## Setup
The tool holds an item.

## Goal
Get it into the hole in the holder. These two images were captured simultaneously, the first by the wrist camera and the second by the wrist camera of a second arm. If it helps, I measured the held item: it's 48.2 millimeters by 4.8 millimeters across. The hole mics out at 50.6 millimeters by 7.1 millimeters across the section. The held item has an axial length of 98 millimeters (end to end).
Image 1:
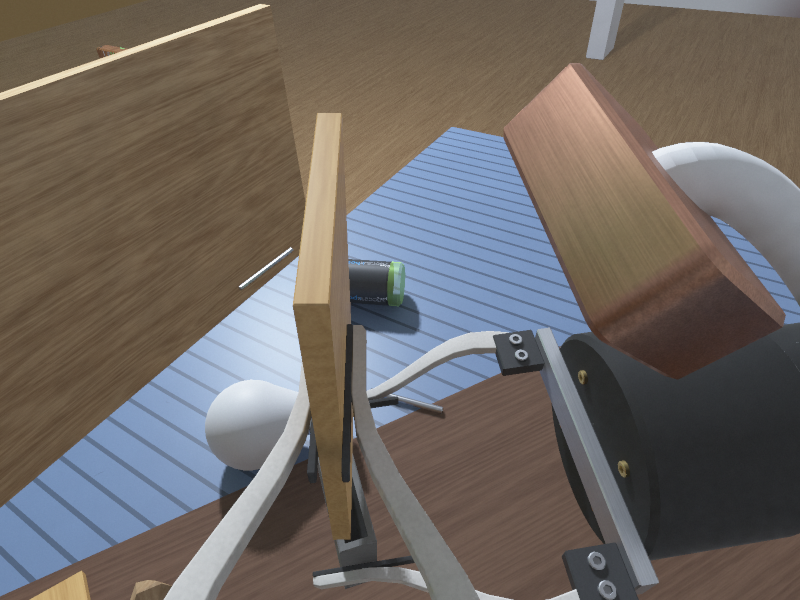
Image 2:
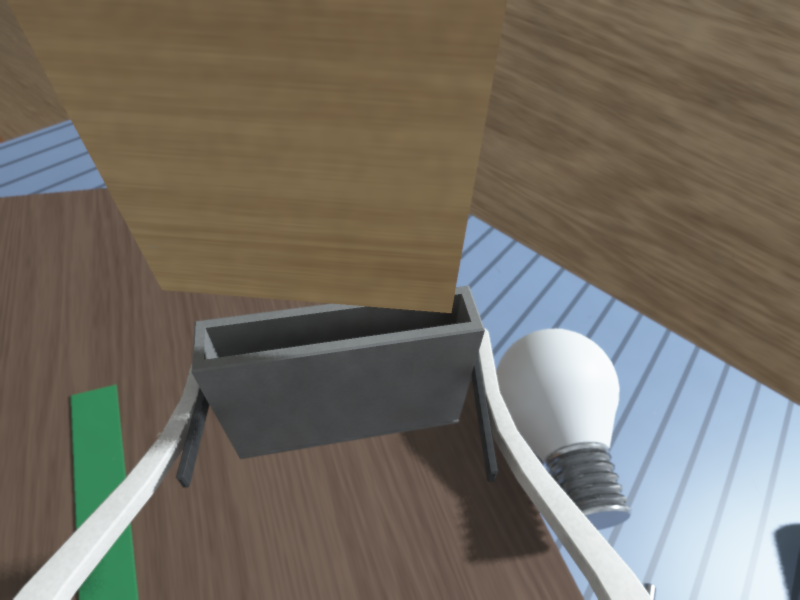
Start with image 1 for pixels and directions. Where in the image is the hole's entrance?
(336, 462)
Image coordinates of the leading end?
(344, 455)
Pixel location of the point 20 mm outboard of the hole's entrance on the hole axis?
(333, 433)
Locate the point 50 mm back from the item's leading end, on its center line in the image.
(336, 361)
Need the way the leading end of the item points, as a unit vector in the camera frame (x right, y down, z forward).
[-0.03, 0.66, 0.75]
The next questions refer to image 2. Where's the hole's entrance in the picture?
(340, 324)
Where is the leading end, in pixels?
(307, 291)
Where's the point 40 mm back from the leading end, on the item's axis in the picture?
(265, 56)
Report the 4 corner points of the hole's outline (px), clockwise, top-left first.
(205, 327), (461, 293), (471, 321), (203, 359)
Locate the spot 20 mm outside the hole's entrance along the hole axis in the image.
(333, 253)
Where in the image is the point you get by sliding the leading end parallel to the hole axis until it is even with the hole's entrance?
(315, 336)
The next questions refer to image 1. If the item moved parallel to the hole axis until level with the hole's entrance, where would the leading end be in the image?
(346, 474)
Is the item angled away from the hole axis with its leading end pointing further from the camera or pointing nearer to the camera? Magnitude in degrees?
further, 1 degree
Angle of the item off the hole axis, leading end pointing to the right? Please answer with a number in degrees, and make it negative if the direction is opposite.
0
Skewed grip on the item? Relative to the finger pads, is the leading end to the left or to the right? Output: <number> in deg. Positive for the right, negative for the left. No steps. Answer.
0
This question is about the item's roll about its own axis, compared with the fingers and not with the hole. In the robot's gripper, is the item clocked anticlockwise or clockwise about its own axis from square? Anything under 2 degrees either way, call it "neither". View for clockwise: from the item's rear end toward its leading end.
neither
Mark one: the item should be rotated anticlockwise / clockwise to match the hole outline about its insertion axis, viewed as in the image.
anticlockwise
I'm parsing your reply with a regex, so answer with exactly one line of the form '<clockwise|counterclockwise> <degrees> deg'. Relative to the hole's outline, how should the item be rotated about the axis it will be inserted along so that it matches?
counterclockwise 16 deg
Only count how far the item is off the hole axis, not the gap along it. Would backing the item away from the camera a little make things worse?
No
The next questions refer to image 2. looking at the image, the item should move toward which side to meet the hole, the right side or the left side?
the right side
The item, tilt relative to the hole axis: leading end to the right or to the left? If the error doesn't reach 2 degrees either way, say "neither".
neither
